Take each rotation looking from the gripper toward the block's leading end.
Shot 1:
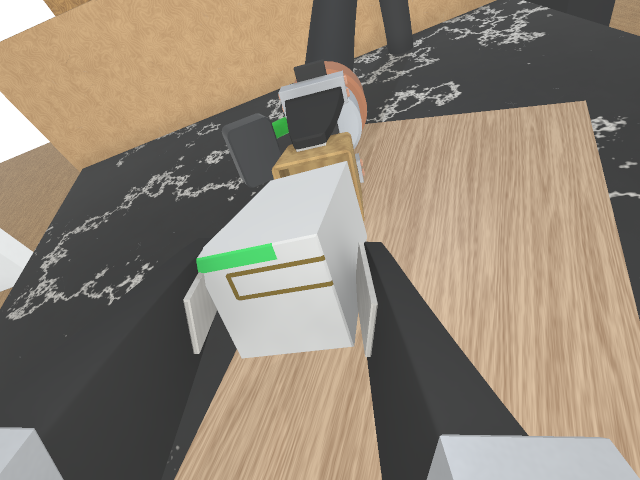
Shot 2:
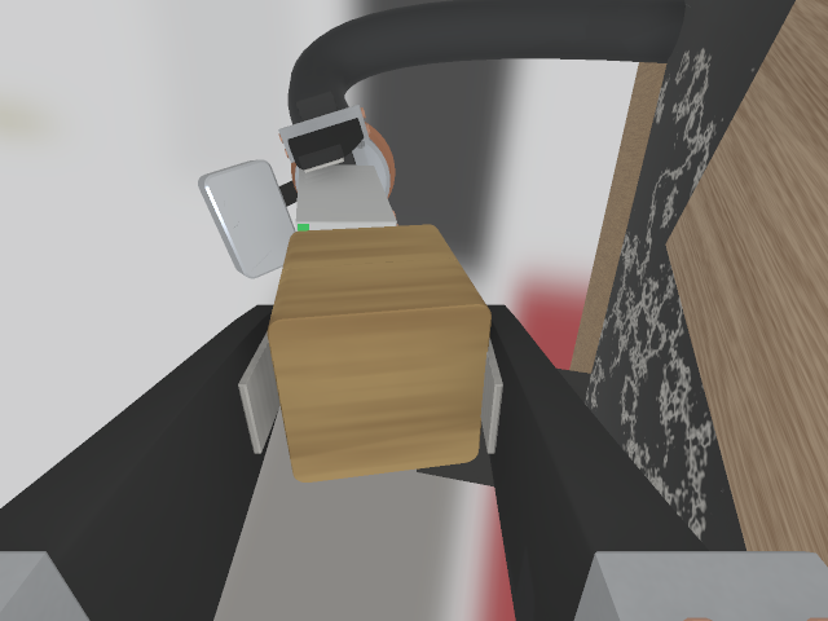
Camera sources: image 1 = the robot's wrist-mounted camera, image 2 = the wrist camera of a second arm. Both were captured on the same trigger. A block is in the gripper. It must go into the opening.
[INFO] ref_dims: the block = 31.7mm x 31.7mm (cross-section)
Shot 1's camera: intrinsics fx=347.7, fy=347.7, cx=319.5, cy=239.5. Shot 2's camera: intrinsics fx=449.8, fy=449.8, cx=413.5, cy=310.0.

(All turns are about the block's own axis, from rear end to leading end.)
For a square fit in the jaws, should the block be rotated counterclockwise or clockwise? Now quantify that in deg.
clockwise, 18°
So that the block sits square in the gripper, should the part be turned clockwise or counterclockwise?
clockwise
